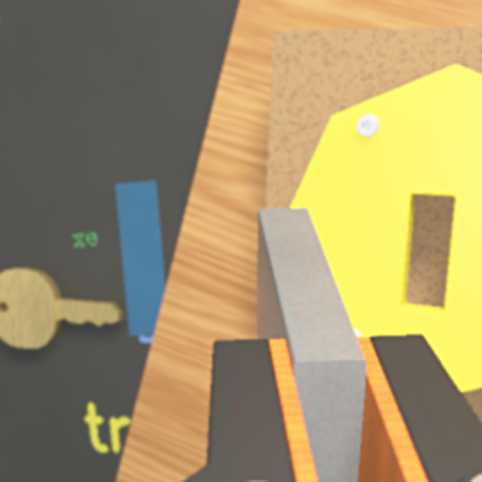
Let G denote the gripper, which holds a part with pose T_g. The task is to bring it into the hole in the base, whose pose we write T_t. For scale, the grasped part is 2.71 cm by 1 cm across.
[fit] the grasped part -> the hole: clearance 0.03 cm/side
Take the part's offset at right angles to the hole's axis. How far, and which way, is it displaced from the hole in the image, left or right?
20 mm left

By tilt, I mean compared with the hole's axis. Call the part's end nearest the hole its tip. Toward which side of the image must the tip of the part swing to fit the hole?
Right

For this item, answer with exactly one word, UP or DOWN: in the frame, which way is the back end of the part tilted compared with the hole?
DOWN

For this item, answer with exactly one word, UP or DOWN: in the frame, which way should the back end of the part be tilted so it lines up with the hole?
UP
